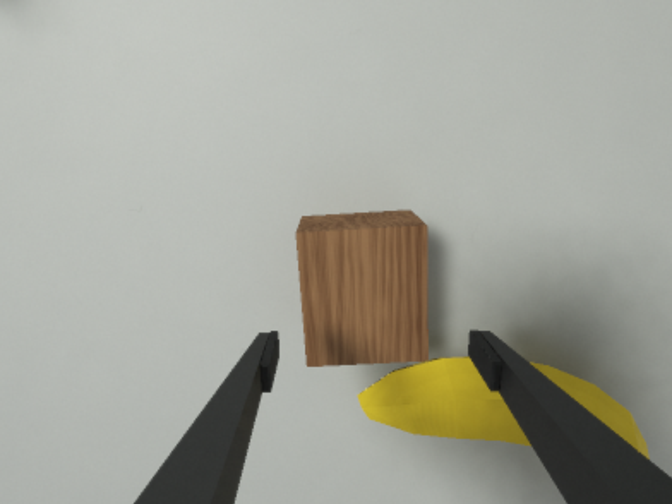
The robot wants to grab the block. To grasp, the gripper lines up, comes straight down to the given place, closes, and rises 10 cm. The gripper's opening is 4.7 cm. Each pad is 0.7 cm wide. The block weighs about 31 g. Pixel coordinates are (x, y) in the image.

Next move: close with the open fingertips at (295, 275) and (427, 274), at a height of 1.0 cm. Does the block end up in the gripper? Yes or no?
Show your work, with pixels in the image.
Way in: clear.
The fingers overlap it by 1.7 cm from their tips.
Width at the pads: 3.9 cm
Once gripped, the pads press on it head-on.
Weight: about 31 g
Center of mass: (361, 284), 0.2 cm horizontally from the middle of where it's gripped
The pads can hold that.
Answer: Yes
